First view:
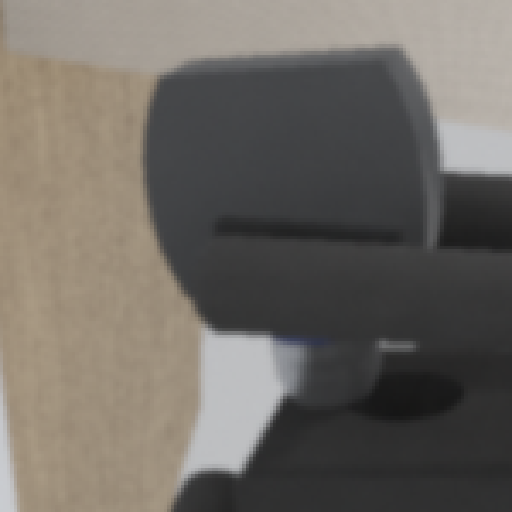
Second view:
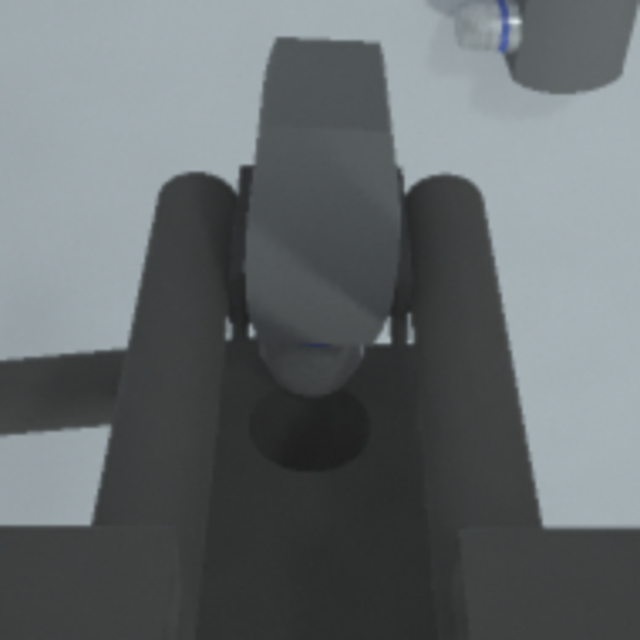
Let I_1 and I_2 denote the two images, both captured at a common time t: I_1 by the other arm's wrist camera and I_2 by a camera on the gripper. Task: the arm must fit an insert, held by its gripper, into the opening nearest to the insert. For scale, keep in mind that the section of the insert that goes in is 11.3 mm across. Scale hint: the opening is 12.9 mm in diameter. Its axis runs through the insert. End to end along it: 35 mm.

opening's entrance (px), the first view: (404, 395)
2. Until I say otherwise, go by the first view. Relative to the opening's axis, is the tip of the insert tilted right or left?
right
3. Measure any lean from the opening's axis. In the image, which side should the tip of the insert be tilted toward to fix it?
Left
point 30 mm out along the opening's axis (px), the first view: (389, 119)
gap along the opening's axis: 0.5 mm
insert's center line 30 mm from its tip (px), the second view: (325, 129)
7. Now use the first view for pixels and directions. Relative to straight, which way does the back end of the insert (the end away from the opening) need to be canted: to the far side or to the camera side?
Camera side
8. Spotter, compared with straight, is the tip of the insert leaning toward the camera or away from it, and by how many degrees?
Toward the camera, 2°
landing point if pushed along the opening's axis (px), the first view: (333, 395)
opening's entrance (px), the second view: (310, 424)
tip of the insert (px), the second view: (310, 370)
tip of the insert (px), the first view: (333, 391)
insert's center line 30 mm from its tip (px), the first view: (292, 114)
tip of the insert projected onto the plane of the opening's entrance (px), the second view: (310, 373)
